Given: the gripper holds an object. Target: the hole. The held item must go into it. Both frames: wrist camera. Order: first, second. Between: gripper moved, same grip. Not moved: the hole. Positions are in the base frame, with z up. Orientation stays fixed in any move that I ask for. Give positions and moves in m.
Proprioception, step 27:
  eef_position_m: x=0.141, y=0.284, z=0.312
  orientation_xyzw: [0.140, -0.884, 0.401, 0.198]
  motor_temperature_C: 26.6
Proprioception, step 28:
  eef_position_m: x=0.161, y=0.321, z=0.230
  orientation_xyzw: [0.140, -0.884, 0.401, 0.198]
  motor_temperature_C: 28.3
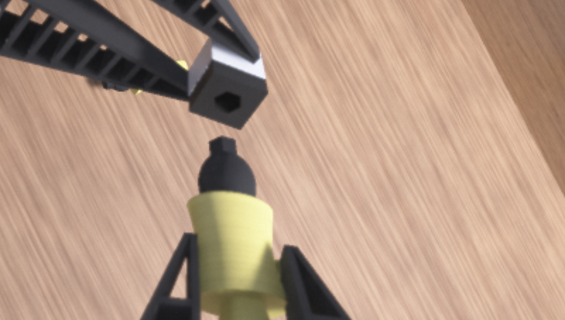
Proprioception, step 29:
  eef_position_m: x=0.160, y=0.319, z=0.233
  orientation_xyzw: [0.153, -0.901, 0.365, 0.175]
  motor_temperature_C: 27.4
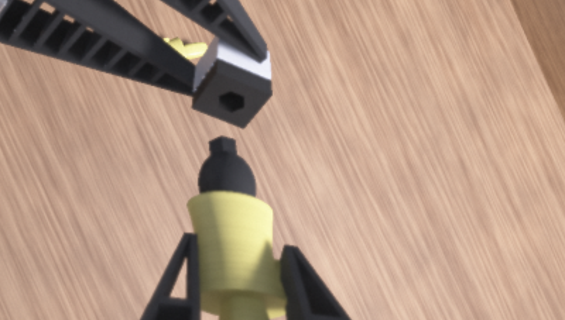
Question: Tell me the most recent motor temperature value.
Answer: 27.4 C

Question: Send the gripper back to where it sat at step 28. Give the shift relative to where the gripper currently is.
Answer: x=0.001, y=0.002, z=-0.003

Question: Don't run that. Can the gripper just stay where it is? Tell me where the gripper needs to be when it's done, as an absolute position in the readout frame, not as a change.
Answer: x=0.160, y=0.319, z=0.233
